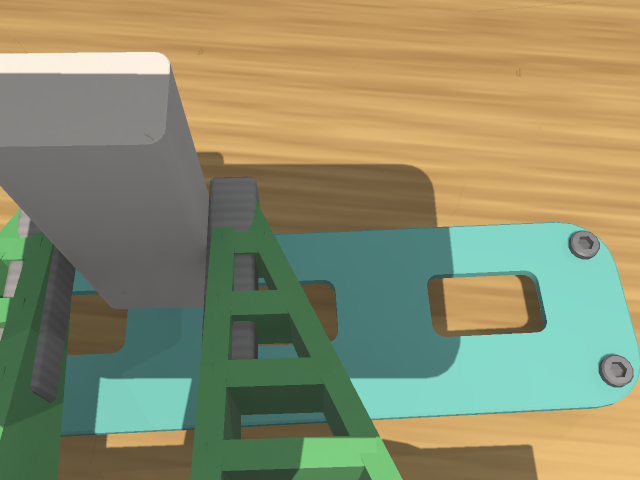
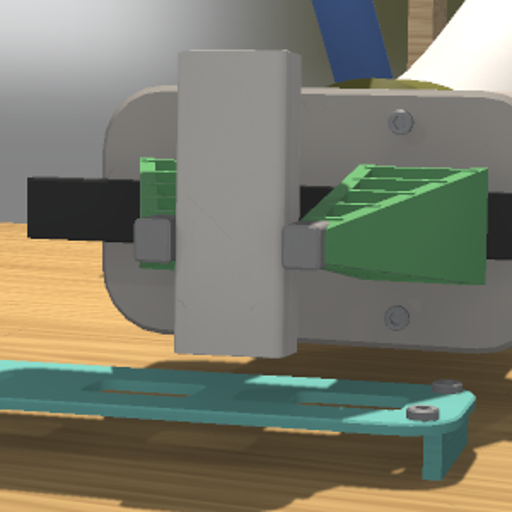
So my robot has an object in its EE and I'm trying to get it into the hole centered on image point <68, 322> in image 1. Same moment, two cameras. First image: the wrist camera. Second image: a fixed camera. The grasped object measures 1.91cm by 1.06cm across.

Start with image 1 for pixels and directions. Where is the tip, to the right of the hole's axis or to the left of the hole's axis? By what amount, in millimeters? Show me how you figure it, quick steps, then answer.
Tip at (167, 277), hole at (68, 322)
Gap along the axis ≈ 7.8 mm
Pushed straight in, it lands at (176, 294)
Its miss has a component of 104.4 px right
Scale that way ≈ 5.73 px/mm
Offset = 104.4 / 5.73 = 18.2 mm
Answer: Right, 18.2 mm

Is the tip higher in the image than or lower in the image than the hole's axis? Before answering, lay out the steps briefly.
Tip at (167, 277), hole at (68, 322)
Gap along the axis ≈ 7.8 mm
Pushed straight in, it lands at (176, 294)
Its miss has a component of 29.2 px toward the top of the picture
Scale that way ≈ 5.47 px/mm
Offset = 29.2 / 5.47 = 5.3 mm
Answer: Higher

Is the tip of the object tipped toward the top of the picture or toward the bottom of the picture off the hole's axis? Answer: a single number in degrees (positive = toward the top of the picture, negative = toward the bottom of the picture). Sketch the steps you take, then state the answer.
Tip at (167, 277)
50 mm back along its center line: (67, 98)
If it were straight, that would be at (62, 78)
The difference has a component of 19.2 px toward the bottom of the picture
At about 8.54 px/mm, that's 19.2 / 8.54 = 2.2 mm
Its upper end leans asin(2.2 / 50) = 3° that way, so its tip points toward the top of the picture
Answer: 3

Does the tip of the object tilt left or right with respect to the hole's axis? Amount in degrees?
Left, 1°
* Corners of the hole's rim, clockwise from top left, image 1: (14, 294), (129, 288), (124, 352), (4, 358)
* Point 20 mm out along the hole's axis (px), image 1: (21, 278)
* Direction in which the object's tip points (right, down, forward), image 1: [-0.02, 0.39, 0.92]
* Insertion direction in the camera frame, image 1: [-0.01, 0.43, 0.90]
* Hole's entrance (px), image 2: (348, 400)
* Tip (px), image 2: (236, 352)
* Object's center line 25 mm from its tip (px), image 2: (238, 203)
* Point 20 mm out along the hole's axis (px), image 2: (350, 281)
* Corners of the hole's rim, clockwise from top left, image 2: (281, 403), (299, 390), (413, 397), (400, 410)
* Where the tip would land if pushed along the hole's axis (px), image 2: (235, 398)
